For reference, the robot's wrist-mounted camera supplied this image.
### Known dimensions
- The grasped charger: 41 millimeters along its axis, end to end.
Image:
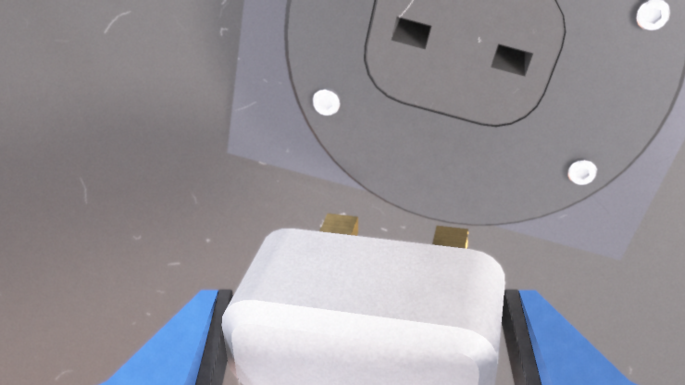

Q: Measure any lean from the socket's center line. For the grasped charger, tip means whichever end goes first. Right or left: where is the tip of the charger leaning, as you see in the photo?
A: right

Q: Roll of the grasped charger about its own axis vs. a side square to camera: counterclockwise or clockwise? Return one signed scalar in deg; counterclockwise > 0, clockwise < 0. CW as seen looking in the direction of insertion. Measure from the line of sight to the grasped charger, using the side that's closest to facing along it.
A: 13

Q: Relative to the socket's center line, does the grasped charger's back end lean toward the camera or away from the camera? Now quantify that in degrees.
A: Away, 1°

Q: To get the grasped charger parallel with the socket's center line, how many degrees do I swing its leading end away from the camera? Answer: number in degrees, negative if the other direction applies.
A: 1

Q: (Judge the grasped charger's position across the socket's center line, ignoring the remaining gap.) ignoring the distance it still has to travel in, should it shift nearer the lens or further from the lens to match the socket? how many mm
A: nearer the lens, 28 mm

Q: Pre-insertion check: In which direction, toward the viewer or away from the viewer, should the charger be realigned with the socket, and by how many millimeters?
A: Toward the viewer, 28 mm

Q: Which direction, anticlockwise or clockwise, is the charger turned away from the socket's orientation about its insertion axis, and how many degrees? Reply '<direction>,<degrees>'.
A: anticlockwise,12
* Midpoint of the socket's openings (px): (461, 46)
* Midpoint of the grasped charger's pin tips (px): (397, 227)
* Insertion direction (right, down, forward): [0.16, -0.57, 0.81]
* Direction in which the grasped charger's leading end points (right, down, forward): [0.20, -0.57, 0.80]
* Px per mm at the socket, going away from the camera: 4.6
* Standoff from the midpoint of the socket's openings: 31 mm
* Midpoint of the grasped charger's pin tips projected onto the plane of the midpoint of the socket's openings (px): (414, 156)
